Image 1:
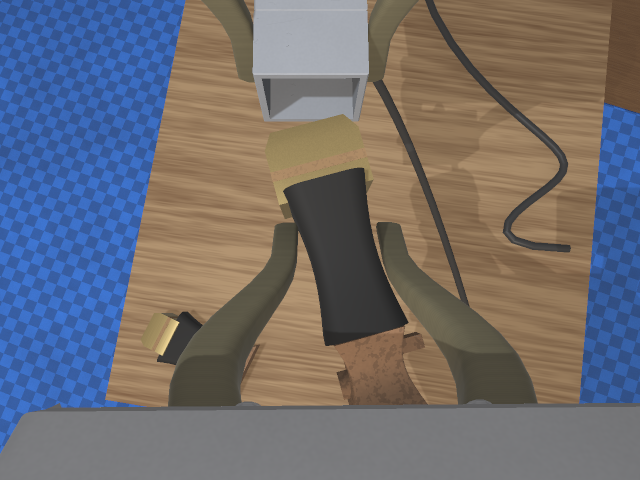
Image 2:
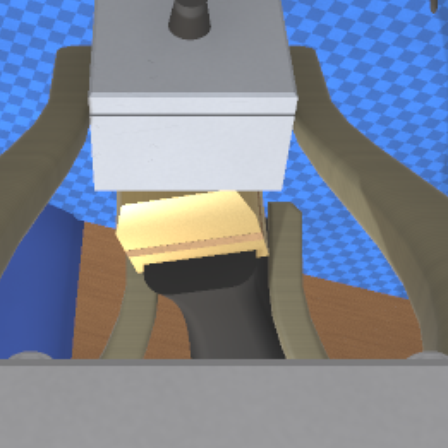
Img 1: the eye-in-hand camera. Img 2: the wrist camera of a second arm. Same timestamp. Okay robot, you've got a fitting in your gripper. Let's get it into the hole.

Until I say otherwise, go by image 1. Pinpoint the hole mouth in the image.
(311, 100)
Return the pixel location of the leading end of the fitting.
(307, 135)
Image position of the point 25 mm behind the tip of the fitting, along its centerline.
(329, 213)
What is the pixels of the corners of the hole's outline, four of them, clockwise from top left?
(261, 78), (360, 78), (352, 119), (270, 119)
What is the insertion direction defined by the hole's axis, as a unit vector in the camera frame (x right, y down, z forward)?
[-0.01, -0.98, 0.18]
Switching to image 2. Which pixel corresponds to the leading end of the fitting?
(176, 150)
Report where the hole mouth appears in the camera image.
(184, 123)
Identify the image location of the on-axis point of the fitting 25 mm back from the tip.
(203, 216)
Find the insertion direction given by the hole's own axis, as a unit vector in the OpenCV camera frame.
[0.00, -0.72, -0.70]
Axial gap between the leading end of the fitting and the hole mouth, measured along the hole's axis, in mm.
10 mm
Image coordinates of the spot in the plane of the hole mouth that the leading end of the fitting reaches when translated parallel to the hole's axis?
(177, 114)
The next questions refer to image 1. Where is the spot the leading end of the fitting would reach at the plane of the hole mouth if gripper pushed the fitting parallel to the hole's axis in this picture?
(307, 103)
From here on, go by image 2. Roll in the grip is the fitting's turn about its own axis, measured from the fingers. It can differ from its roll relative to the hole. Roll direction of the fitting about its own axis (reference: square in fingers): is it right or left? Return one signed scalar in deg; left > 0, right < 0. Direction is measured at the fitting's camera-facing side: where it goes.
0
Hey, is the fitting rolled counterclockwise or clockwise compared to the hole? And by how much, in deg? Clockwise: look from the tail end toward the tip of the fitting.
1° counterclockwise
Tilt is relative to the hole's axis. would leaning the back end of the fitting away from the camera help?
no
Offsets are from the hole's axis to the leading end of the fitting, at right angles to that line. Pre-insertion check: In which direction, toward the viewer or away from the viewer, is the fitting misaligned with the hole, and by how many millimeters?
Away from the viewer, 2 mm
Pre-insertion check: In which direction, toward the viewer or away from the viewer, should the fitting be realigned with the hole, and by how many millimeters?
Toward the viewer, 2 mm
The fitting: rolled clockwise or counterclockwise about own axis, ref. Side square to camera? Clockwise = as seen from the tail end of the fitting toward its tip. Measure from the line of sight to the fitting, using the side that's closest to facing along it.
counterclockwise
